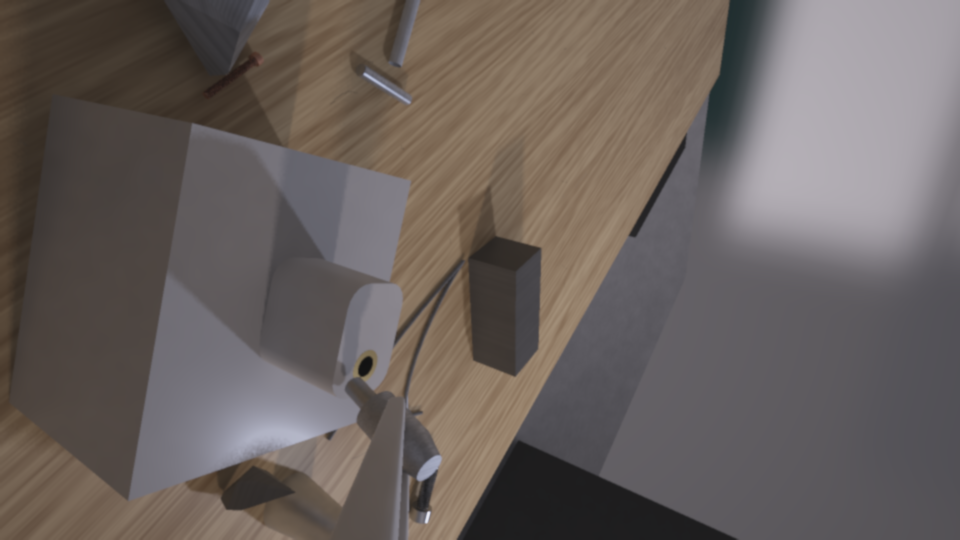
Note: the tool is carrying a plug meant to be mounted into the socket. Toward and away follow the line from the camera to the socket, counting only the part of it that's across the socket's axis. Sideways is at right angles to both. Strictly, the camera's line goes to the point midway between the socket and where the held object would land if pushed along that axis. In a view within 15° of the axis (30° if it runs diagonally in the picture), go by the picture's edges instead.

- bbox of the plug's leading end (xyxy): [345, 377, 357, 389]
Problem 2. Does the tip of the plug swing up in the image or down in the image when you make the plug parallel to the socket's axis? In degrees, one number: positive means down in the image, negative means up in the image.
+17.5
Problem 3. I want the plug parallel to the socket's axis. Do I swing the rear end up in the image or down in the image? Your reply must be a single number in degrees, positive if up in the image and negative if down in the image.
+17.5
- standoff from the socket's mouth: 2.1 mm
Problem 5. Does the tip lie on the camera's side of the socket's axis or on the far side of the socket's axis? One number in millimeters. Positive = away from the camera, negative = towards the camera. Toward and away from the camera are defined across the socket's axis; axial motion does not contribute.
-5.0
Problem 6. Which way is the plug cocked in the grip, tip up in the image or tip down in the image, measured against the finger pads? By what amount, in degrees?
17.5° up
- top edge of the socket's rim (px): [370, 356]
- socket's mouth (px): [365, 366]
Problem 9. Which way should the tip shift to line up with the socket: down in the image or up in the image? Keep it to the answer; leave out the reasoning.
up
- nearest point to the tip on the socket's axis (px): [370, 368]
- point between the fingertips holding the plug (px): [400, 428]
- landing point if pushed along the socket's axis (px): [346, 380]
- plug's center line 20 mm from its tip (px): [396, 432]
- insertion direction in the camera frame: [-0.85, -0.25, 0.46]
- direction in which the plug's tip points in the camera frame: [-0.69, -0.50, 0.52]
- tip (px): [351, 383]
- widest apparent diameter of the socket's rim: 23 px
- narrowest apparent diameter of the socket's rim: 13 px
